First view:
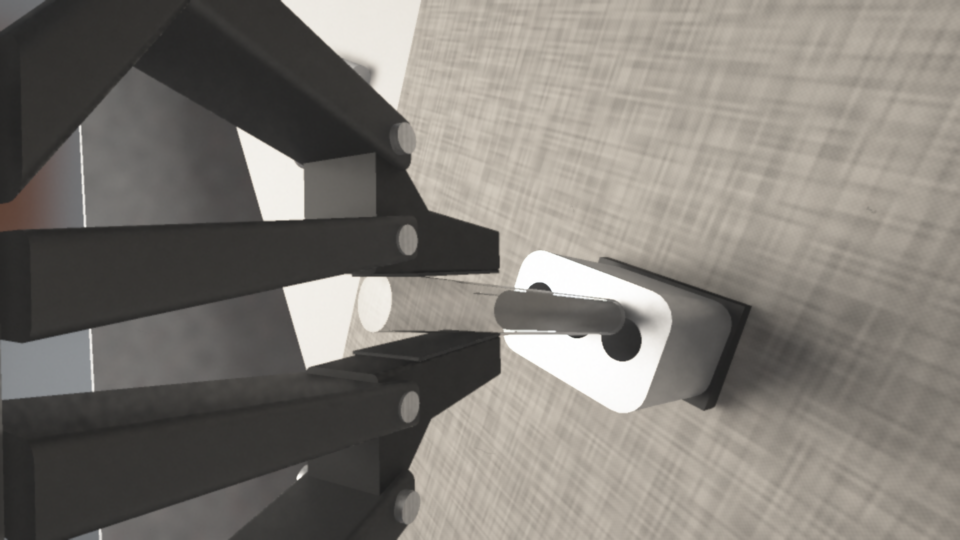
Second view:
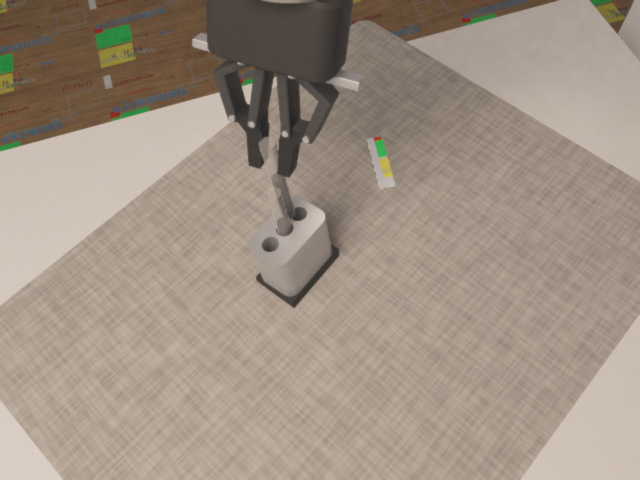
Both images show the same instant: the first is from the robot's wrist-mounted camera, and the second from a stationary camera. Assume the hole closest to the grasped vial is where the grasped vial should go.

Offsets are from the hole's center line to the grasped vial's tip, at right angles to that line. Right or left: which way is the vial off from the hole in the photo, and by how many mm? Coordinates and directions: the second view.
Left, 8 mm
